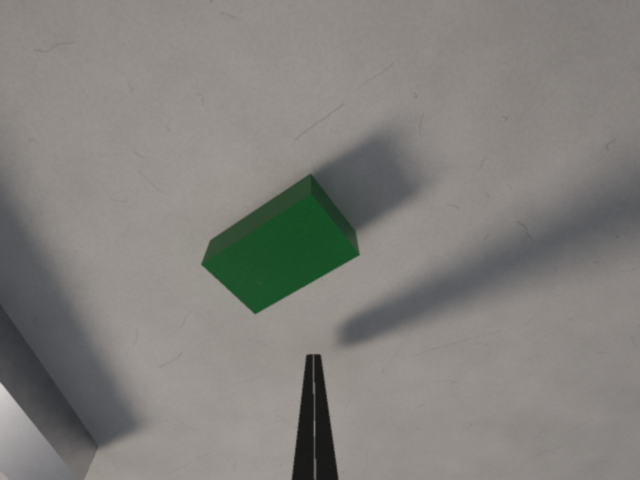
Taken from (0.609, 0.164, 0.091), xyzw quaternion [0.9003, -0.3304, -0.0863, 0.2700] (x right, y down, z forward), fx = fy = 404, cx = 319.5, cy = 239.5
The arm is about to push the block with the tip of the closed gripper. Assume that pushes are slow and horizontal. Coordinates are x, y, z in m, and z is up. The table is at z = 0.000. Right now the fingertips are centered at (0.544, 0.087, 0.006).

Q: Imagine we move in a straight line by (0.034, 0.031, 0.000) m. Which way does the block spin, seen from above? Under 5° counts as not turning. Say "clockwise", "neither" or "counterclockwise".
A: counterclockwise

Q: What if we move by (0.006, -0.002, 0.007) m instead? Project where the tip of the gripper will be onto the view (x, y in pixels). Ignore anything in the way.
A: (332, 377)
